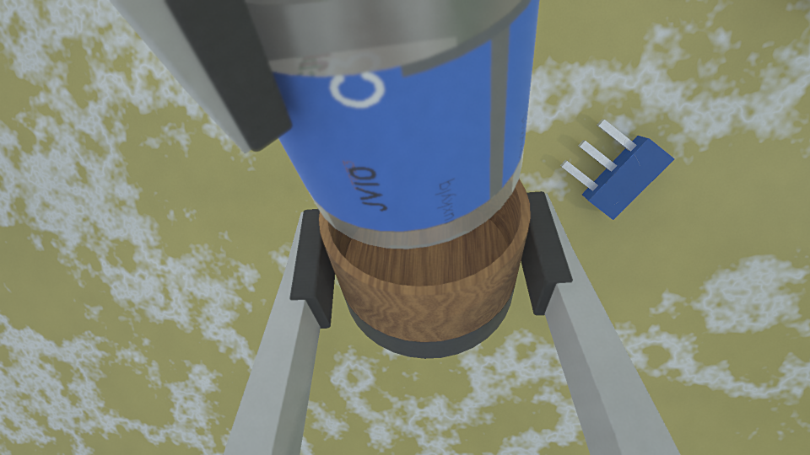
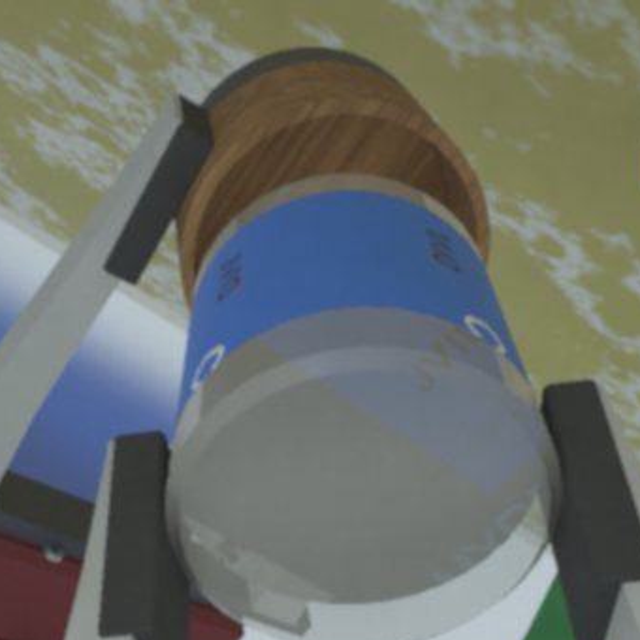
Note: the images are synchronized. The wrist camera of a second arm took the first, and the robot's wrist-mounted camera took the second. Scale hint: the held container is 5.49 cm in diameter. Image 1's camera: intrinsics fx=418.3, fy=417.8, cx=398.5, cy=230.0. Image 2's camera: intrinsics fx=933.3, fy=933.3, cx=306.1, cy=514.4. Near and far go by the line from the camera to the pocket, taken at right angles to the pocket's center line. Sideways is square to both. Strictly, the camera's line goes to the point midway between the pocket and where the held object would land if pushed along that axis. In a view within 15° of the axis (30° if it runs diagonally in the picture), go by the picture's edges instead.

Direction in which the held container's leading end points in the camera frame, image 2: [-0.03, -0.65, 0.76]
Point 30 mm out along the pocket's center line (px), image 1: [416, 121]
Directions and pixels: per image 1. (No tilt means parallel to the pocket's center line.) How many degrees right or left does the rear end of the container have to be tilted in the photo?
5° right.
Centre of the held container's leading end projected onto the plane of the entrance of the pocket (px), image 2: [323, 273]
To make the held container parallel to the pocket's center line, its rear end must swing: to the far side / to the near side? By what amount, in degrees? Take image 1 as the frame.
Far side, 6°
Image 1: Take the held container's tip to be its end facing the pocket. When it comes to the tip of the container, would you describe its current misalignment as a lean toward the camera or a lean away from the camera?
Away
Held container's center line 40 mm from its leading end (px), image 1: [382, 16]
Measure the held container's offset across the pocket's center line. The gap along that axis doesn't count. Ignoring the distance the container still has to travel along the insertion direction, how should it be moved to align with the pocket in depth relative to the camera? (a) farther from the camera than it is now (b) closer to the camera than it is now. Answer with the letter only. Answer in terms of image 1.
a
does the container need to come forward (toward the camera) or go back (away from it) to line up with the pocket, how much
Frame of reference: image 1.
back, 3.0 mm
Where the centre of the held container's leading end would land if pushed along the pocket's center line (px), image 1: [417, 212]
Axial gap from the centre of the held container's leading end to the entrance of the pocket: 19.3 mm
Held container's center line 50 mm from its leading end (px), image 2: [359, 484]
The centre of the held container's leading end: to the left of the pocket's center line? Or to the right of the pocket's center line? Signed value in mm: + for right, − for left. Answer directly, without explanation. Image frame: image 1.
-1.6
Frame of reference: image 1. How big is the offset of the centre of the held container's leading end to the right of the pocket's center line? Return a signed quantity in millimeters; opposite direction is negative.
-1.6
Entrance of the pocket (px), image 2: [338, 264]
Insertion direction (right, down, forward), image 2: [-0.15, -0.62, 0.77]
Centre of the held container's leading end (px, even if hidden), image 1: [413, 163]
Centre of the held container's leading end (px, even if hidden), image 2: [340, 316]
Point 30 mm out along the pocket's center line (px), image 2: [368, 334]
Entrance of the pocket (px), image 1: [422, 204]
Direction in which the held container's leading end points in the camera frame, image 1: [0.17, 0.55, 0.82]
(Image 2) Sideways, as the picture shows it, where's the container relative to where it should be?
Too far left
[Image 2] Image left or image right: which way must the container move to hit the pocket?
Image right
